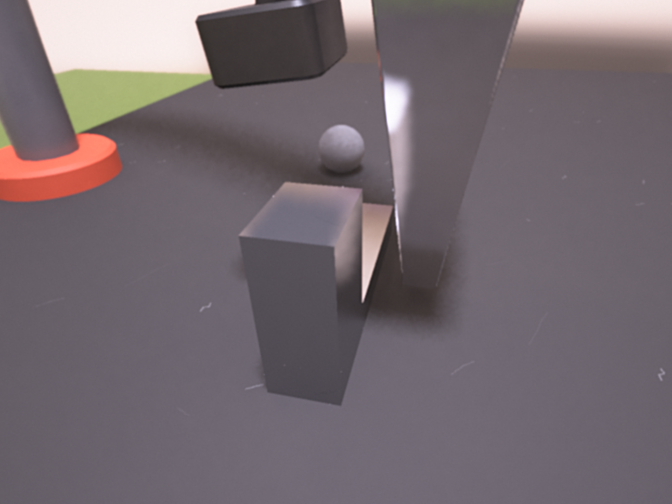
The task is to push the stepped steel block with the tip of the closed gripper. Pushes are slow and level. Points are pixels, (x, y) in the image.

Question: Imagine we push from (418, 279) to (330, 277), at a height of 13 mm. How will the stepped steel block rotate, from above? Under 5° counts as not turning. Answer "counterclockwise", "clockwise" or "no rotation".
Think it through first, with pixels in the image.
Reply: In the image, it goes mostly left.
The center of mass is at (331, 277). Projected to the push's height, it's at (332, 298).
The push's line passes above the center of mass.
Pushing left, above the center of mass, turns it counterclockwise.
Answer: counterclockwise
